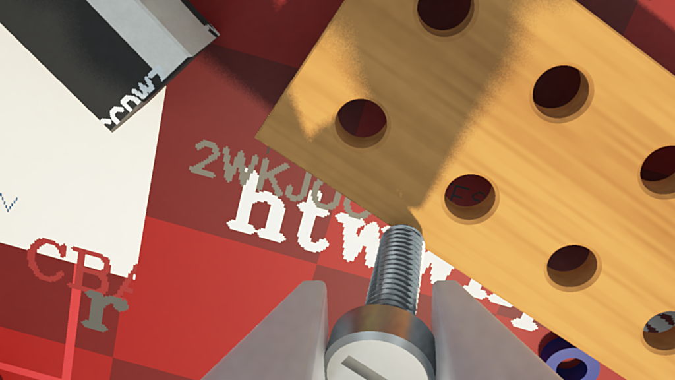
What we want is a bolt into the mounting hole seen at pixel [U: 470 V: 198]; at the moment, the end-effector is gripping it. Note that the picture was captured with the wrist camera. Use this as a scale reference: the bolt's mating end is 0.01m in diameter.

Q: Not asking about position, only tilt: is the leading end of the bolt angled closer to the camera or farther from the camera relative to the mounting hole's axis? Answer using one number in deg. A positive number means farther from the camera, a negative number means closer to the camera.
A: -3.9

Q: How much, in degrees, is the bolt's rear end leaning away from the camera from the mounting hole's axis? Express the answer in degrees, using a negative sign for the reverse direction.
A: 3.9

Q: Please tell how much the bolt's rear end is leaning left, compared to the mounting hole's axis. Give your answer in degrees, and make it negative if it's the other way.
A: 6.3

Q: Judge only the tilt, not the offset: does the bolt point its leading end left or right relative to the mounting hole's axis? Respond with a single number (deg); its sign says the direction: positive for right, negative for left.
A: 6.3

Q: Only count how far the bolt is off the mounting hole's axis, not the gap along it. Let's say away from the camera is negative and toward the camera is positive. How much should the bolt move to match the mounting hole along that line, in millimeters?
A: +8.1 mm

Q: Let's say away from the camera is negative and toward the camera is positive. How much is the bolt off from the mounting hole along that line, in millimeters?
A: -8.1 mm
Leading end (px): (402, 242)
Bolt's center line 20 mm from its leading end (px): (392, 298)
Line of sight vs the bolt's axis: 33.8 deg
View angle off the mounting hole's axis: 25.7 deg
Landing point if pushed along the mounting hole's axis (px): (402, 238)
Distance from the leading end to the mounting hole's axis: 17.2 mm
